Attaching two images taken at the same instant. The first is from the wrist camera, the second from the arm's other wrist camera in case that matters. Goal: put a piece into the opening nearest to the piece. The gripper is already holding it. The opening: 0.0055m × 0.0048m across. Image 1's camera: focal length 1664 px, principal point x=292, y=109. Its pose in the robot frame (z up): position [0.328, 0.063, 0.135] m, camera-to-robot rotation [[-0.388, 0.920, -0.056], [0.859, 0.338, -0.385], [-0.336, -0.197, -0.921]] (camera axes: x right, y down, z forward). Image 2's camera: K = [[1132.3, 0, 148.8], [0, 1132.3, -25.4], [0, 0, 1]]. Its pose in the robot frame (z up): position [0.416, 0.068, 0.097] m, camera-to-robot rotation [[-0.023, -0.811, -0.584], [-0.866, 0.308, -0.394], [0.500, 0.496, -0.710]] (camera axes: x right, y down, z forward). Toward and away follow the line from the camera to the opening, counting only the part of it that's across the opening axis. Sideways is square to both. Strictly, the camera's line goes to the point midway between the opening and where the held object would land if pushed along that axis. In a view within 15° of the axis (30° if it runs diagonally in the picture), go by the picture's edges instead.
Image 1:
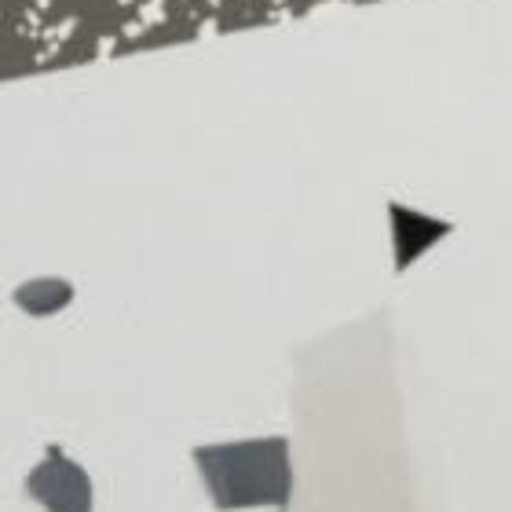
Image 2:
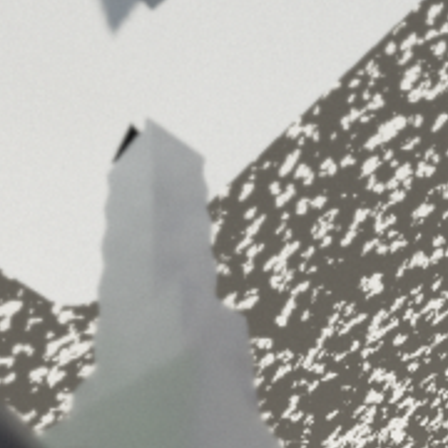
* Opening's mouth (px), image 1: x=413, y=233
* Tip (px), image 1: x=356, y=324
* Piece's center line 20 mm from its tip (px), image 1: x=369, y=465
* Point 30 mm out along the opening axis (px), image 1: x=274, y=167
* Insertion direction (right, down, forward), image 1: [0.34, 0.20, 0.92]
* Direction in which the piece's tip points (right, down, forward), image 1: [0.00, -0.29, 0.96]
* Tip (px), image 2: x=155, y=135
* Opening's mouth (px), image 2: x=132, y=143
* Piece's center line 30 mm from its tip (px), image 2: x=157, y=298
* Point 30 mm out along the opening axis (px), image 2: x=288, y=336
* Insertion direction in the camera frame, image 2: [-0.50, -0.50, 0.71]
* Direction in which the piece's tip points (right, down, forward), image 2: [0.00, -0.29, 0.96]
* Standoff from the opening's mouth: 7.1 mm
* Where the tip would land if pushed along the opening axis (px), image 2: x=122, y=96
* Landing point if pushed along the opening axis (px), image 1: x=385, y=331
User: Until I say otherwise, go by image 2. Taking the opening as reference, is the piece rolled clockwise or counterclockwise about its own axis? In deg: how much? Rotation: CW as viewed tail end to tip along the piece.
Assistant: Counterclockwise, 15°
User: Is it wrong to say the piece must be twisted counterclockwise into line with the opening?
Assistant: Yes
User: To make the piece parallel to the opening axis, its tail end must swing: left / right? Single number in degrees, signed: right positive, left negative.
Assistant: 16
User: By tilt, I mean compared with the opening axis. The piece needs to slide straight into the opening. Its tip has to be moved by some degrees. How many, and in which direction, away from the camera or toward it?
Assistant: 31 degrees, toward the camera.
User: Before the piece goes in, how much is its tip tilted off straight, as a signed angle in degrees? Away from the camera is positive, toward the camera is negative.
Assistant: +31°
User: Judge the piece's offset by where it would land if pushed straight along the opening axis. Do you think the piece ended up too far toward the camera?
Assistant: Yes
